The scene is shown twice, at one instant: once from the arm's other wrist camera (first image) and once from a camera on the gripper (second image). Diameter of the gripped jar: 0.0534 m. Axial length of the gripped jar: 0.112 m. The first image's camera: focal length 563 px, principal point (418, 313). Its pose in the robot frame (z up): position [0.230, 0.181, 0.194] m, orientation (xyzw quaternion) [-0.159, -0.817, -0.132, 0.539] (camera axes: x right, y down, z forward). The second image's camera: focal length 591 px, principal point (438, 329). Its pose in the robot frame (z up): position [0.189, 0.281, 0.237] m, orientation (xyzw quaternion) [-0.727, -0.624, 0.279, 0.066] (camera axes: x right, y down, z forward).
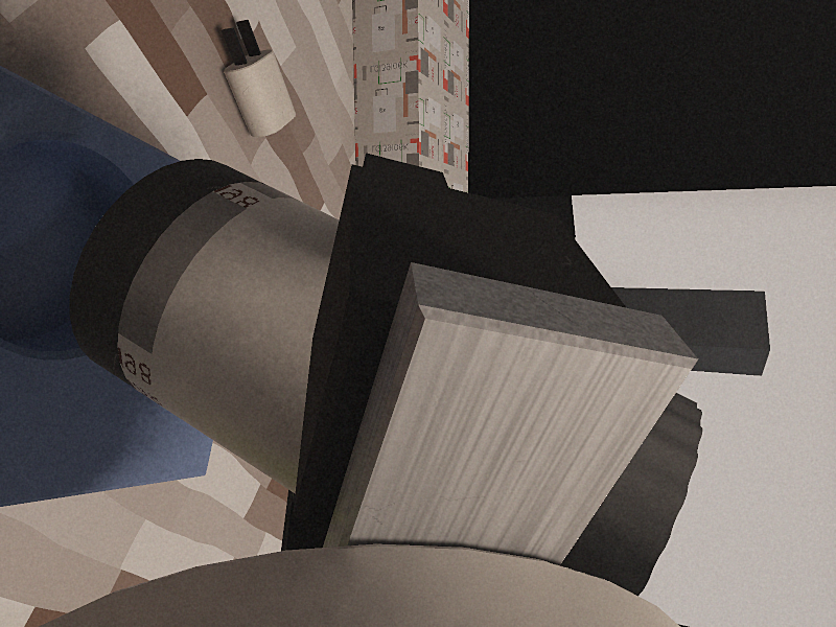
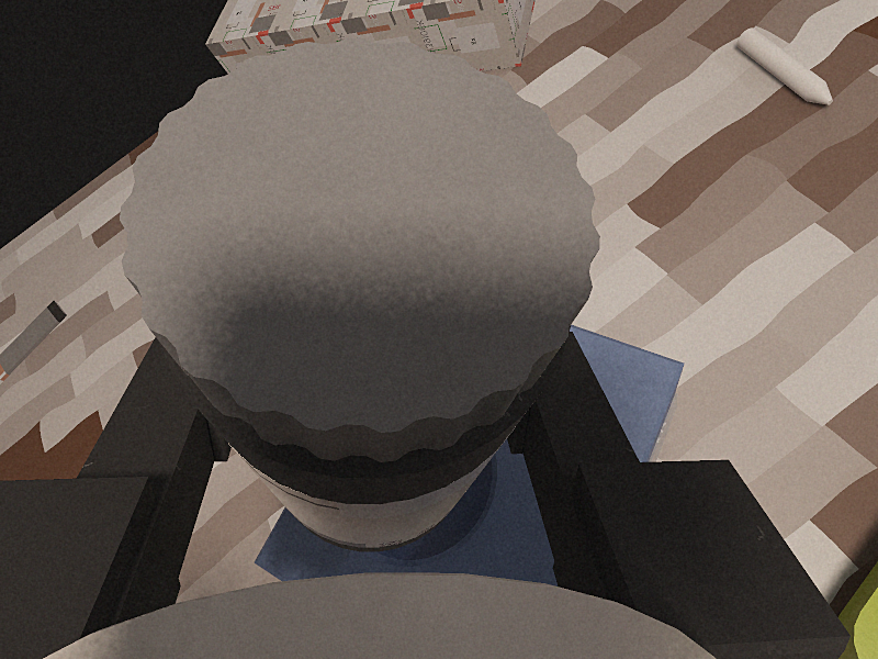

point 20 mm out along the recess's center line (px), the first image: (126, 256)
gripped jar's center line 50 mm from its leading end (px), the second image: (372, 391)
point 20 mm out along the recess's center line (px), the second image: (391, 458)
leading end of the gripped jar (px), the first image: (171, 266)

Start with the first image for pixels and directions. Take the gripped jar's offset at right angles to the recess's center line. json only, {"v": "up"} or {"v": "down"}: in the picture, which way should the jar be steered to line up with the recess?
{"v": "up"}
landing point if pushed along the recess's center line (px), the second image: (411, 476)
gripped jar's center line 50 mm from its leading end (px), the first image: (348, 366)

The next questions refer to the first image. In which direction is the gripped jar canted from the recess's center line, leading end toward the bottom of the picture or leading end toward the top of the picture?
up

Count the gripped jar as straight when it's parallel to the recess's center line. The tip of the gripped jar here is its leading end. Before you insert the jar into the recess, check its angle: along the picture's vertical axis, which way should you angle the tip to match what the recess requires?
Down
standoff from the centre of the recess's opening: 0.0365 m
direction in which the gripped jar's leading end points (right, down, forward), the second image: [-0.10, 0.42, 0.90]
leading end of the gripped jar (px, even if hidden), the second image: (373, 450)

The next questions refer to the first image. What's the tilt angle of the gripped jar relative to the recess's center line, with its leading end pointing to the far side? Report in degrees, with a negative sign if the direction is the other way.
-6.9

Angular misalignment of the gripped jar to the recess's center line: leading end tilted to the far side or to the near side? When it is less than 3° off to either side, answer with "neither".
near side
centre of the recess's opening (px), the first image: (72, 249)
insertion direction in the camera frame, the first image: [-0.91, -0.13, 0.39]
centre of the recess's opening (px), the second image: (410, 472)
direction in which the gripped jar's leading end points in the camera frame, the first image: [-0.86, -0.44, 0.26]

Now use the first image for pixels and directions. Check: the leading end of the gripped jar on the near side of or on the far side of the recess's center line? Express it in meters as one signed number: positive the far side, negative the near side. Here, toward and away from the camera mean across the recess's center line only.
-0.0012

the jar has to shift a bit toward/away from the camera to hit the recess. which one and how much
away, 1.2 mm
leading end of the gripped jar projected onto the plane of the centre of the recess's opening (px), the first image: (67, 252)
